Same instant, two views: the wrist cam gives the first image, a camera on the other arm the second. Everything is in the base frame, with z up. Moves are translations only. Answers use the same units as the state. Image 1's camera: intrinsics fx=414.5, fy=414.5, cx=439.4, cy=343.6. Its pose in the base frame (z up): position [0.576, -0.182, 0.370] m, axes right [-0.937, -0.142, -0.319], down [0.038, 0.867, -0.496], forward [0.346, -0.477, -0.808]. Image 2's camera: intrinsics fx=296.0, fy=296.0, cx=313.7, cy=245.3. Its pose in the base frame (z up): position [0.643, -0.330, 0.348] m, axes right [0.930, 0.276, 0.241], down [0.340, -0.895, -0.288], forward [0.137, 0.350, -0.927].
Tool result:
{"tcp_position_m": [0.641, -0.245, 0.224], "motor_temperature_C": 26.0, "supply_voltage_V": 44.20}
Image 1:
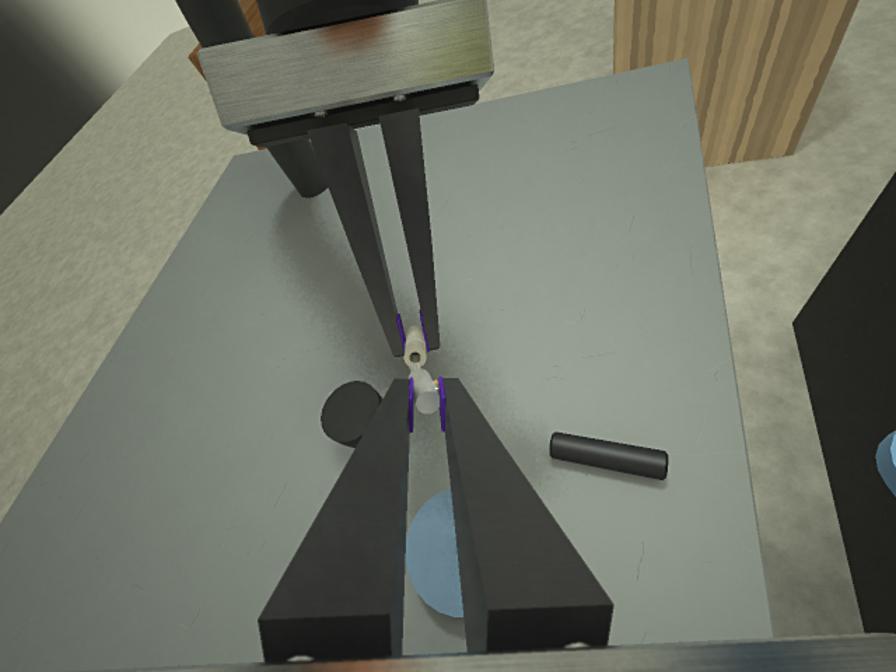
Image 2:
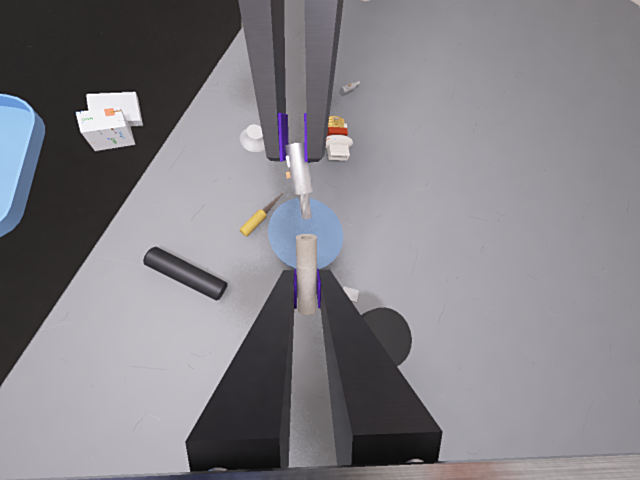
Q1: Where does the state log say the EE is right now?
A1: [0.641, -0.245, 0.224]
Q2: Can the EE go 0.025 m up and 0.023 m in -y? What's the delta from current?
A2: [0.000, -0.023, 0.025]
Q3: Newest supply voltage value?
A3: 44.20 V
